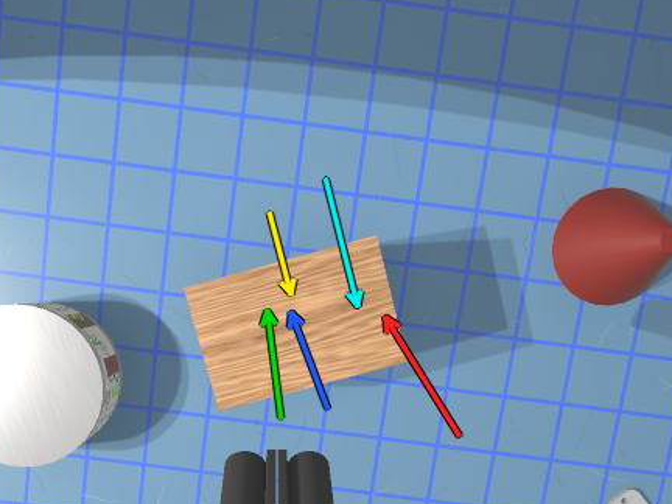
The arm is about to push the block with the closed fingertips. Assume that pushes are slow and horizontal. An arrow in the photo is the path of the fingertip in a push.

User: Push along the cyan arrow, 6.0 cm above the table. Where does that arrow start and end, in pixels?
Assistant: From (325, 179) to (357, 305)

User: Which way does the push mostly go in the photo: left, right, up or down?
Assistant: down

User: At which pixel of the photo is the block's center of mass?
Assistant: (293, 320)

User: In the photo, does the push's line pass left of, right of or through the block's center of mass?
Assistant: Right of it

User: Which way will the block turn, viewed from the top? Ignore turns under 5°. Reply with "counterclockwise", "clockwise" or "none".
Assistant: clockwise
